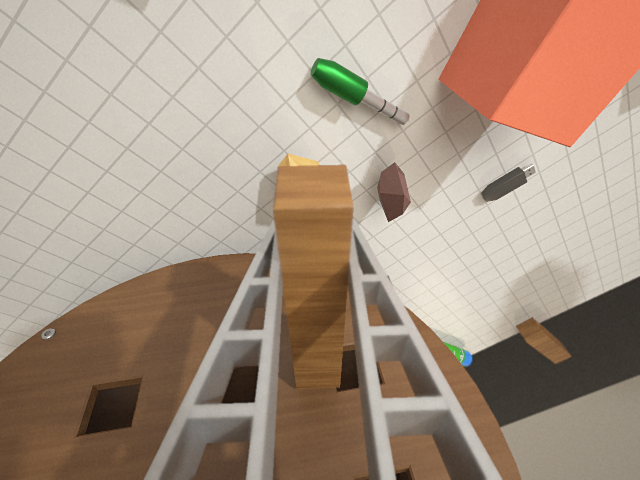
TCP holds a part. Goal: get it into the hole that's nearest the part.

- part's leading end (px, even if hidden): (317, 368)
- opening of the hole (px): (354, 364)
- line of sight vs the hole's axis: 27.2 degrees
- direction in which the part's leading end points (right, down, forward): [0.01, 0.72, 0.69]
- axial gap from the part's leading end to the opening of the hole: 1.9 mm
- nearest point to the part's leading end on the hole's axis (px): (354, 362)
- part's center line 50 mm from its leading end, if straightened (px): (315, 304)
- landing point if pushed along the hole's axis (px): (317, 370)
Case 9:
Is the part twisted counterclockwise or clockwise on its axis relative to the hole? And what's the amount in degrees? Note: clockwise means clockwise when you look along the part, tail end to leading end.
clockwise, 7.7 degrees
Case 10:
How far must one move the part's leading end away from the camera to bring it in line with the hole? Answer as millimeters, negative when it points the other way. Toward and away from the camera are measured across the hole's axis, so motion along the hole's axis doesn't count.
4.3
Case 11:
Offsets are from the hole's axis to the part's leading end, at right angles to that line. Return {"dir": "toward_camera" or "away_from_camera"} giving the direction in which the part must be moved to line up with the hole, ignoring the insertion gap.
{"dir": "away_from_camera"}
